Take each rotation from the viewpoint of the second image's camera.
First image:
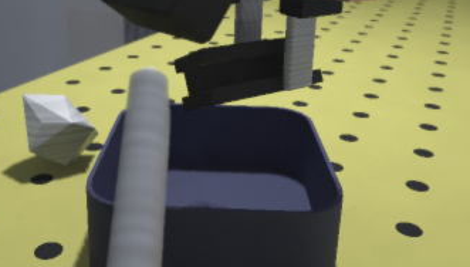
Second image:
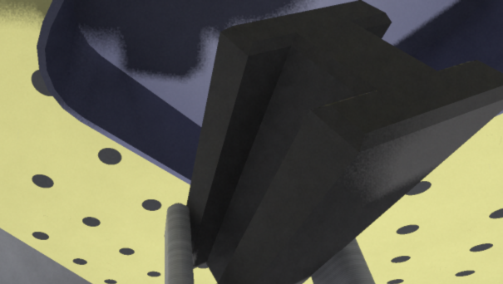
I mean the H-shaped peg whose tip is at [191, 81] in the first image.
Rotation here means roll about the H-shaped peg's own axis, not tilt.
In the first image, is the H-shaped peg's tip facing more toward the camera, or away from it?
Toward
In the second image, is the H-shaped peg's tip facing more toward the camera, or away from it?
Toward
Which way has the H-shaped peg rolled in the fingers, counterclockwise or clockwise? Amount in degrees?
24.8° counterclockwise
